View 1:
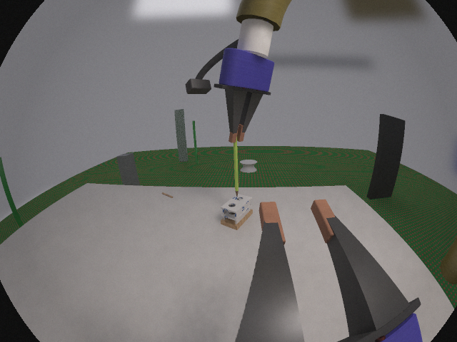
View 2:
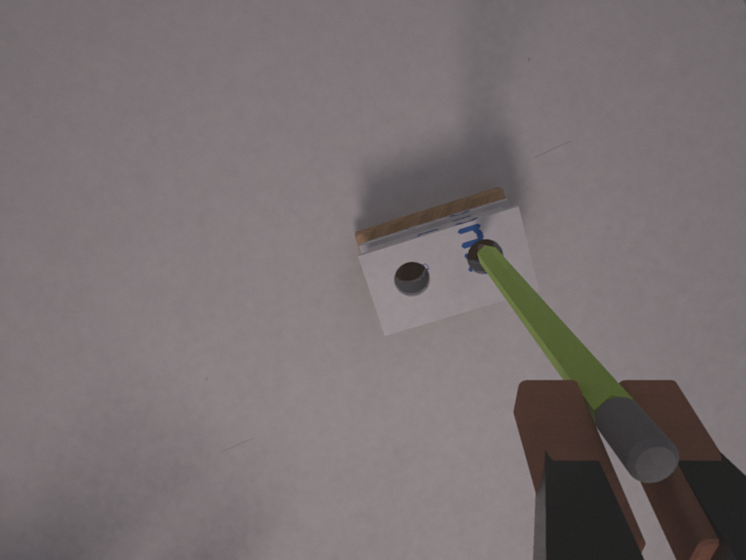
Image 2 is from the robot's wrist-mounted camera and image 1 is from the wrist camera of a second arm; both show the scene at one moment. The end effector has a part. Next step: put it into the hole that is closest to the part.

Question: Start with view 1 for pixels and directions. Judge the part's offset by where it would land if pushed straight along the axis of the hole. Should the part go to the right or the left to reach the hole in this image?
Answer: The right

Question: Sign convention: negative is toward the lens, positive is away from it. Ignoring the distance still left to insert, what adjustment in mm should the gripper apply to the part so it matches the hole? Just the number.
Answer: -2.0
